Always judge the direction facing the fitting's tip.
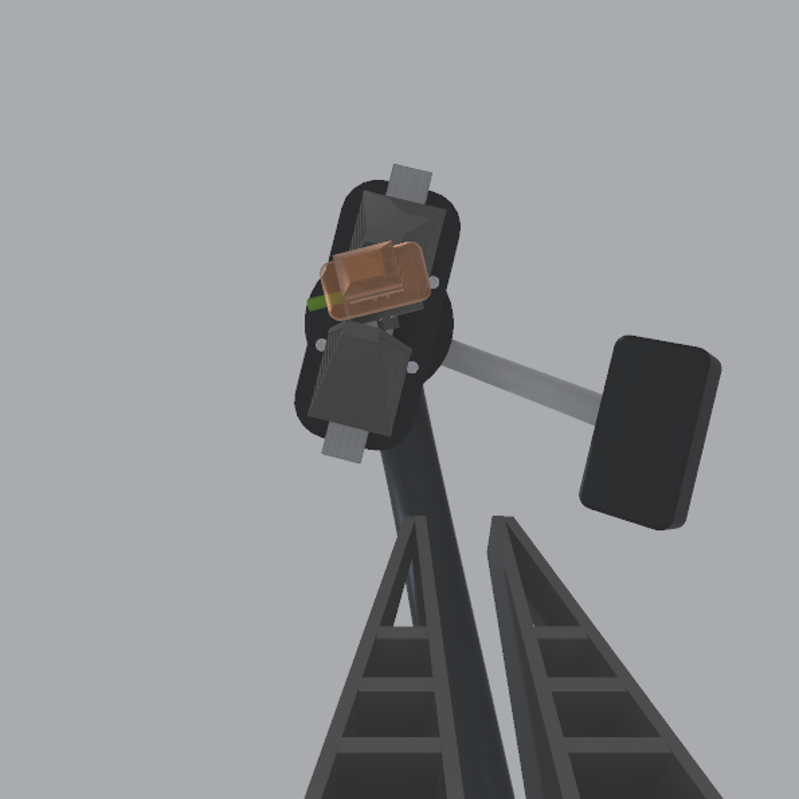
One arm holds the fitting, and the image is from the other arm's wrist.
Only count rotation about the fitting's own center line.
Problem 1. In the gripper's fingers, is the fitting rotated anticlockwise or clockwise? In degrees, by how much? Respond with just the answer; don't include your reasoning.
anticlockwise, 27 degrees
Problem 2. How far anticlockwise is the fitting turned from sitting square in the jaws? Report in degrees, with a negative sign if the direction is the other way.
27
